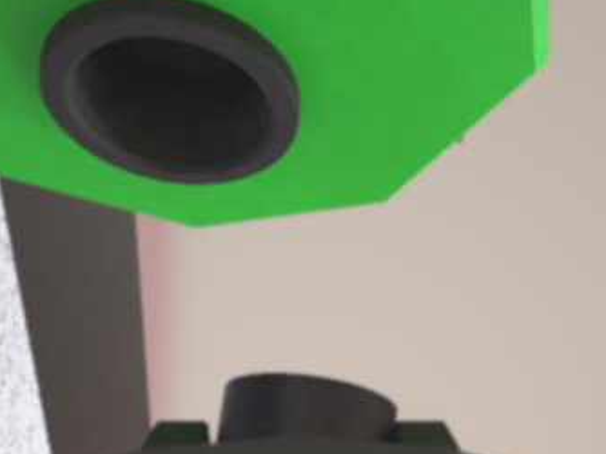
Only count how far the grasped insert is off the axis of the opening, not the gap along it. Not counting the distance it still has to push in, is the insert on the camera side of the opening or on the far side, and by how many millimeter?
On the far side, 16.1 mm.
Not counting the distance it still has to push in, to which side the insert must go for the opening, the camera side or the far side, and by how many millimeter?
To the camera side, 16.1 mm.
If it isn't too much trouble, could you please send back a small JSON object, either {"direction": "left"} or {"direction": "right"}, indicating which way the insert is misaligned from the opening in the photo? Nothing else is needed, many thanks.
{"direction": "right"}
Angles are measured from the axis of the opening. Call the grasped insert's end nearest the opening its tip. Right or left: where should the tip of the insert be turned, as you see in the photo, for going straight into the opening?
left
